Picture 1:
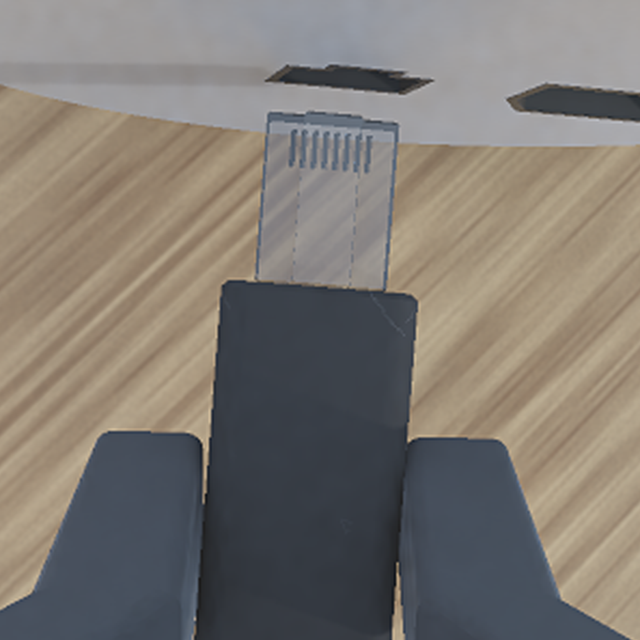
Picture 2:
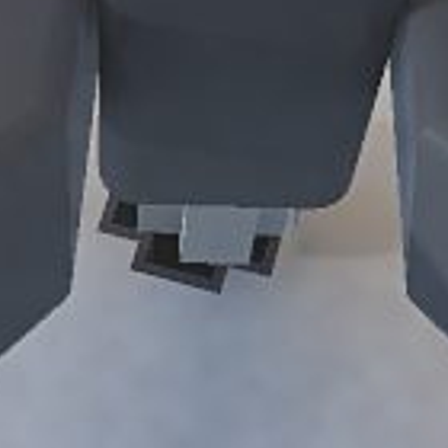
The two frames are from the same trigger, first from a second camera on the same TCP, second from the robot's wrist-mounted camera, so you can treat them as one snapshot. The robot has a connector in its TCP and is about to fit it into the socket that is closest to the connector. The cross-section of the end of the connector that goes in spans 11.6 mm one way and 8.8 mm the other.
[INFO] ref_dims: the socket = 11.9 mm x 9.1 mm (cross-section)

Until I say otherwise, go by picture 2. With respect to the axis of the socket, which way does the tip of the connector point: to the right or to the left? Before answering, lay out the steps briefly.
Tip at (216, 192)
30 mm back along its center line: (240, 24)
If it were straight, that would be at (221, 27)
The difference has a component of 19.0 px to the right
At about 15.97 px/mm, that's 19.0 / 15.97 = 1.2 mm
Its tail end leans asin(1.2 / 30) = 2° that way, so its tip points to the left
So: Left
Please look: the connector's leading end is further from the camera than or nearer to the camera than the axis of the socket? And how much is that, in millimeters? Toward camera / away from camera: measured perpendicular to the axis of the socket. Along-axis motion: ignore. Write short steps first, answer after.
Picture 2: tip at (216, 192), socket at (199, 201)
Picture 1: tip at (333, 121), socket at (348, 80)
Let g be the gap along the axis, d the offset away from picture 2's camera, and s the offset to the right in picture 2
s ≈ 1.3 mm
In picture 2 it looks 0.6 mm out along the axis: 0.33 g + 0.94 d - 0.01 s = 0.6
In picture 1 it looks 3.7 mm out along the axis: 0.98 g + 0.18 d = 3.7
Solving: g = 3.9 mm, d = -0.7 mm
So: 0.7 mm nearer
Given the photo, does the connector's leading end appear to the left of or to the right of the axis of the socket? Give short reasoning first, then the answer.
Tip at (216, 192), socket at (199, 201)
Gap along the axis ≈ 3.9 mm
Pushed straight in, it lands at (215, 210)
Its miss has a component of 16.6 px to the right
Scale that way ≈ 13.09 px/mm
Offset = 16.6 / 13.09 = 1.3 mm
So: Right
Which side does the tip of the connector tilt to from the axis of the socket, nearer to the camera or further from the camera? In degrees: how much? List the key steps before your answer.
Tip at (216, 192)
30 mm back along its center line: (240, 24)
If it were straight, that would be at (221, 27)
The difference has a component of 3.6 px further from the camera
At about 14.67 px/mm, that's 3.6 / 14.67 = 0.2 mm
Its tail end leans asin(0.2 / 30) = 0° that way
So: 0 degrees
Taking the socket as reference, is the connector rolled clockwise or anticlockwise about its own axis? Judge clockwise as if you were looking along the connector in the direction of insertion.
Anticlockwise
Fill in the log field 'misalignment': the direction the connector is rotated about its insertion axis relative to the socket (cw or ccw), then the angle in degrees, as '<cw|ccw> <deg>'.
ccw 14
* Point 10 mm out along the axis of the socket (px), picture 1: (344, 190)
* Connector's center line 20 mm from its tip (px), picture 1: (315, 343)
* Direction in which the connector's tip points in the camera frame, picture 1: [0.08, -1.00, -0.01]
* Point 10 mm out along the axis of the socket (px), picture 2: (200, 154)
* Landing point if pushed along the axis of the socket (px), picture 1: (334, 78)
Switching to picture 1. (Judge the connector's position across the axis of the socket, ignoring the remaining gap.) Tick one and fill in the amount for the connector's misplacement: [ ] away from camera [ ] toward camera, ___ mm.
Toward camera, 0.7 mm
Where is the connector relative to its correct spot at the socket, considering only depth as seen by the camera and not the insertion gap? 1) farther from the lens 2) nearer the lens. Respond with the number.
2
